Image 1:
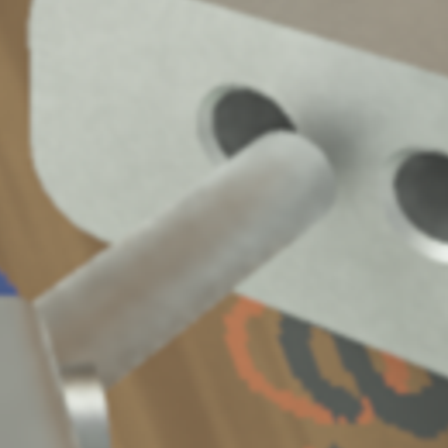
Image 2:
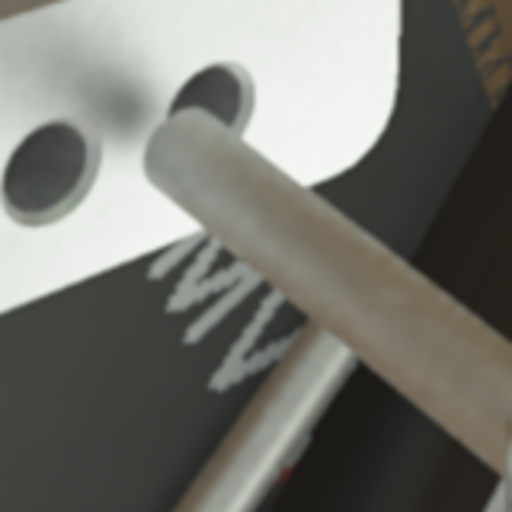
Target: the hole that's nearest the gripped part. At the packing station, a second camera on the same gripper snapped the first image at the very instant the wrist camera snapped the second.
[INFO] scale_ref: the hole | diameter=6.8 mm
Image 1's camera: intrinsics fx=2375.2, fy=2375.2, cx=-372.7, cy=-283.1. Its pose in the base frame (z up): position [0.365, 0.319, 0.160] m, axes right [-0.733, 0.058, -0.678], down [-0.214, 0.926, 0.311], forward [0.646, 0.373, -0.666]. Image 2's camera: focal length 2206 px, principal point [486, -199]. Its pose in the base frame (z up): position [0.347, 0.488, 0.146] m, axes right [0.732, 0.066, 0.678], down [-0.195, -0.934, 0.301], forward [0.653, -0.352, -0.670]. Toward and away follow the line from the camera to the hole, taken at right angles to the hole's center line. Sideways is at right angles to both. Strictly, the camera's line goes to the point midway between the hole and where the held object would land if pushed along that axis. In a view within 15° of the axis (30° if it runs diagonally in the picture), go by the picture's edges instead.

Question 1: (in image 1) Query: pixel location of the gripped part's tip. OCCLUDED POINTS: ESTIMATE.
[297, 173]
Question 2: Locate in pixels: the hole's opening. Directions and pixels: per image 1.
[249, 139]
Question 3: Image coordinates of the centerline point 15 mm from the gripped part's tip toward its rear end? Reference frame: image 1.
[179, 263]
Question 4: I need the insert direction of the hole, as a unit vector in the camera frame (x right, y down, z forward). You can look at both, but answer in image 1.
[0.68, -0.31, 0.67]
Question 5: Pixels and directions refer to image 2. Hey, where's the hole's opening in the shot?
[211, 113]
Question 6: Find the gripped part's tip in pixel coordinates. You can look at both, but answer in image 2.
[174, 143]
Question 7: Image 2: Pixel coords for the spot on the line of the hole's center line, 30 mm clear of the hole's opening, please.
[492, 300]
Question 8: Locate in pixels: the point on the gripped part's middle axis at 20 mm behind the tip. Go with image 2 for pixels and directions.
[354, 287]
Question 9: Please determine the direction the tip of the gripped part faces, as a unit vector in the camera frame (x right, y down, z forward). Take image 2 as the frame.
[-0.68, -0.37, 0.64]
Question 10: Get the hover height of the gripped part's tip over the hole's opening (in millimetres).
2
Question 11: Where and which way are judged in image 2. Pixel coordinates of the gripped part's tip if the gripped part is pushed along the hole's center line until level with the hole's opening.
[158, 132]
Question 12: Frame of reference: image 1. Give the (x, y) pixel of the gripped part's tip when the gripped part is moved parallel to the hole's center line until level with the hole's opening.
[311, 160]
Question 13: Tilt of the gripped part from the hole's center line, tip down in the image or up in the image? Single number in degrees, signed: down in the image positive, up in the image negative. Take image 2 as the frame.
-3
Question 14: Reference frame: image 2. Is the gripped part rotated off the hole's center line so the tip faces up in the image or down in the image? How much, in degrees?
3° up
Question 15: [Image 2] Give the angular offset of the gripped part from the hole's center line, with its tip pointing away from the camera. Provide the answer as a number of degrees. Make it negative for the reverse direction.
-3
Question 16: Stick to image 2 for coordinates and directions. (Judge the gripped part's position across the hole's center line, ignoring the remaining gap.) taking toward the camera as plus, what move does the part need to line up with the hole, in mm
-3 mm
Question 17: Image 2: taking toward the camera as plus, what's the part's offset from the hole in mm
+3 mm
